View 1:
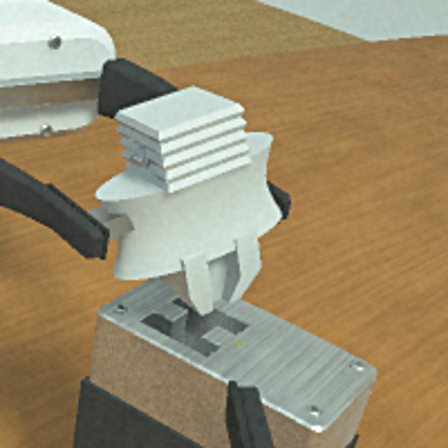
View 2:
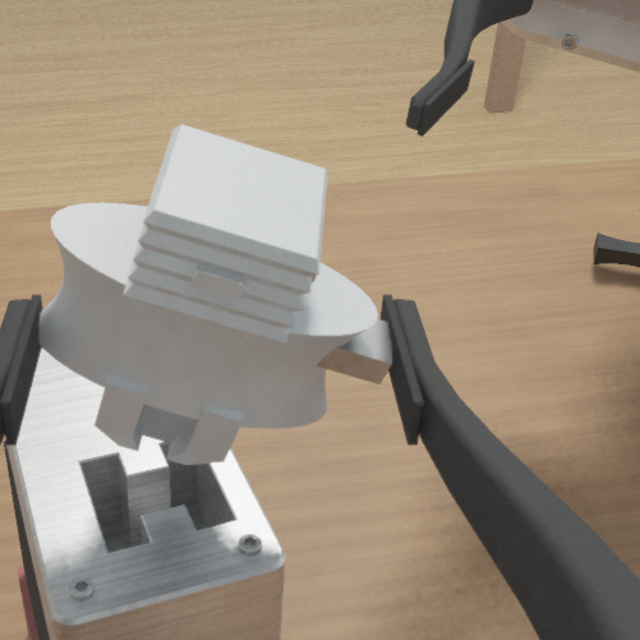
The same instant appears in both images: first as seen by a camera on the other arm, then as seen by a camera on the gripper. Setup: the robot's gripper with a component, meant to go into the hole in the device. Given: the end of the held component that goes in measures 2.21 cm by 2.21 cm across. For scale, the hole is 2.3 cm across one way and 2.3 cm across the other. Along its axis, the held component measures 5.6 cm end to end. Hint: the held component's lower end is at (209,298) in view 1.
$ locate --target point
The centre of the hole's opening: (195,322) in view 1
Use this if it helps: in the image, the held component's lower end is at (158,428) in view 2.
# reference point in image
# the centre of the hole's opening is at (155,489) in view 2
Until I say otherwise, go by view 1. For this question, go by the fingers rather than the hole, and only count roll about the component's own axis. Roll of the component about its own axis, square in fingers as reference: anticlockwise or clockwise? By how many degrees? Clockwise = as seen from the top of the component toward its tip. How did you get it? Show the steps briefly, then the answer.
Across its tip, its midline runs from (190,306) to (227,289)
Square in the fingers, that would run from (191,307) to (225,288)
So it's rolled about 8° clockwise
Answer: clockwise, 8 degrees
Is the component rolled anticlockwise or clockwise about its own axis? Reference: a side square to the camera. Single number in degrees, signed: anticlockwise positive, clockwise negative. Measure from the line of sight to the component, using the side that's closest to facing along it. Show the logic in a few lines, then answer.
Across its tip, its midline runs from (190,306) to (227,289)
Square to the camera, that would run from (186,301) to (231,294)
So it's rolled about 27° anticlockwise
Answer: +27
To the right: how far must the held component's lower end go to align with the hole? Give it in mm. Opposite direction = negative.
-2.4
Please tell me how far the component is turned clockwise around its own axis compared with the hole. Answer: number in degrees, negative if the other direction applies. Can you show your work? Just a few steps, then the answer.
Across its tip, its midline runs from (190,306) to (227,289)
Matched to the hole, that would run from (196,309) to (220,287)
So it's rolled about 26° clockwise
Answer: +26
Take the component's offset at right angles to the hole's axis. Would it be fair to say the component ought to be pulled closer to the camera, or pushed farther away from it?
pushed
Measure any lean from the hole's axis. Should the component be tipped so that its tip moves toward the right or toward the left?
Its tip should move toward the left.
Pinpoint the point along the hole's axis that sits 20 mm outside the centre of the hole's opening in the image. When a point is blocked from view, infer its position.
(207,261)
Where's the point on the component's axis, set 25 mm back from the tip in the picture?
(196,217)
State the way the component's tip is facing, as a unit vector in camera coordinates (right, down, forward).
[0.20, 0.79, 0.58]
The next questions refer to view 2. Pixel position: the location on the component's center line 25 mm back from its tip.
(192,335)
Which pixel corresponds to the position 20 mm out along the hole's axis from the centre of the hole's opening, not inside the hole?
(151,404)
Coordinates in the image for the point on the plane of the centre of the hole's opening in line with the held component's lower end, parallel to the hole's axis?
(160,473)
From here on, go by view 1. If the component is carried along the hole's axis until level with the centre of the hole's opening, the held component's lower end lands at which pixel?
(201,330)
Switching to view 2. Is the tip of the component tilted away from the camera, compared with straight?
Yes
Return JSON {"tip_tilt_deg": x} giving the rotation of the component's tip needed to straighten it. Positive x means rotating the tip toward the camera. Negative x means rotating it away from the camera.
{"tip_tilt_deg": 12}
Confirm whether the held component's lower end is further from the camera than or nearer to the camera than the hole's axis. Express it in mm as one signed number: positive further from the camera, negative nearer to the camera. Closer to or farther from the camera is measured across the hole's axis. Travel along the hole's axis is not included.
+4.1
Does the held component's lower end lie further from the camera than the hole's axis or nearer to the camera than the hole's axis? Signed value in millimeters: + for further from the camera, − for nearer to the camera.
+4.1
